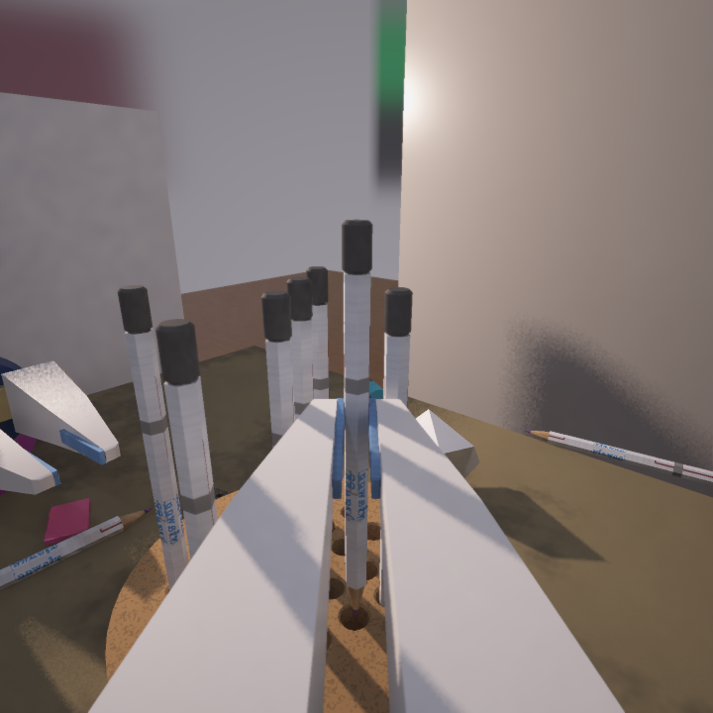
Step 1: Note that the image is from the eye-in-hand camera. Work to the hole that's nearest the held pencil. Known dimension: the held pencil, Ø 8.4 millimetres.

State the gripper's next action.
It's lined up and straight, so push it straight in.
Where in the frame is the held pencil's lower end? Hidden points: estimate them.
(355, 615)
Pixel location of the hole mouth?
(354, 616)
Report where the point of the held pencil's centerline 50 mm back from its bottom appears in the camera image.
(356, 502)
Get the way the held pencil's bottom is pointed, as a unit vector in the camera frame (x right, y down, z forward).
[0.00, 0.94, 0.34]
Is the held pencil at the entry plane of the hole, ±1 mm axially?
yes
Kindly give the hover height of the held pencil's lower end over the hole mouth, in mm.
0.2 mm
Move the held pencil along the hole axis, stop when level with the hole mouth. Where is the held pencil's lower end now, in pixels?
(355, 616)
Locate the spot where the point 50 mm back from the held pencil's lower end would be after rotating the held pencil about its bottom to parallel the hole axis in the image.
(355, 502)
